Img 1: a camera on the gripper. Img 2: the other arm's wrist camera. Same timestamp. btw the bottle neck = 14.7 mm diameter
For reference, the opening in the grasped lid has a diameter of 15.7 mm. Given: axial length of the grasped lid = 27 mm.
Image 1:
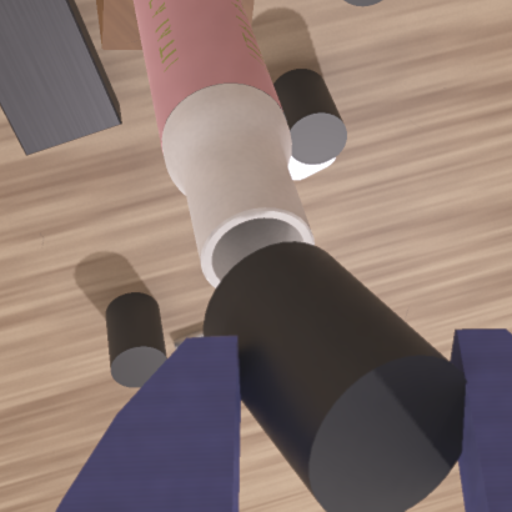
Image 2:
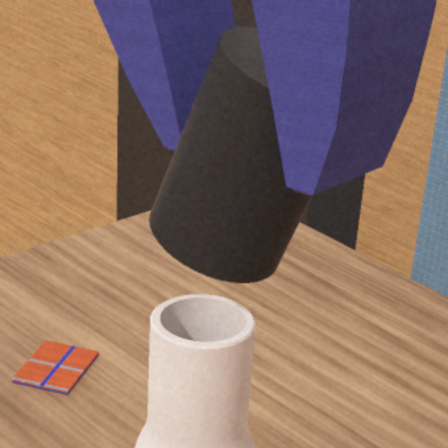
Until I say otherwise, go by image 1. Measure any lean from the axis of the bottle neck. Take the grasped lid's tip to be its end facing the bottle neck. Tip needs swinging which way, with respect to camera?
Toward the camera.
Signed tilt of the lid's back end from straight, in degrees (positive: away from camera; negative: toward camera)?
-9°
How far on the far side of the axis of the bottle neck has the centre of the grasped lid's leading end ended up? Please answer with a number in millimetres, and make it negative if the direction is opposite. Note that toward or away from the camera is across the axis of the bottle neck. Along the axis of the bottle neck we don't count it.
-1.1
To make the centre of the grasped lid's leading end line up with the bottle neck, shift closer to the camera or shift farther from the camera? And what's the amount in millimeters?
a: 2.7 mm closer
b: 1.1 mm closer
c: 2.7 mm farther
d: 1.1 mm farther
d
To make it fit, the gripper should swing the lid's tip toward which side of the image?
Right
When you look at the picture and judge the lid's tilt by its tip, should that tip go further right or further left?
The tip should go further right.
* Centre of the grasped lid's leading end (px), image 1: (276, 312)
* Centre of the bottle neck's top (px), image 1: (258, 255)
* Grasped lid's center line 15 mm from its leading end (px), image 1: (336, 378)
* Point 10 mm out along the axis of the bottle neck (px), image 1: (273, 308)
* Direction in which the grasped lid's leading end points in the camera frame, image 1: [-0.48, -0.32, 0.81]
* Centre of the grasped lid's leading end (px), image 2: (213, 240)
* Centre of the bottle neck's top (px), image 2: (203, 319)
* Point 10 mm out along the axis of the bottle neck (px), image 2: (206, 255)
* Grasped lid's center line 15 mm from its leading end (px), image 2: (254, 147)
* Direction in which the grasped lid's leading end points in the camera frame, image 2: [-0.38, 0.75, 0.54]
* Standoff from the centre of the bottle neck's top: 11.9 mm
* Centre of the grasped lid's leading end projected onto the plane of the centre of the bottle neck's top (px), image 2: (209, 316)
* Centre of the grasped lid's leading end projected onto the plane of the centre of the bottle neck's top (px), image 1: (257, 248)
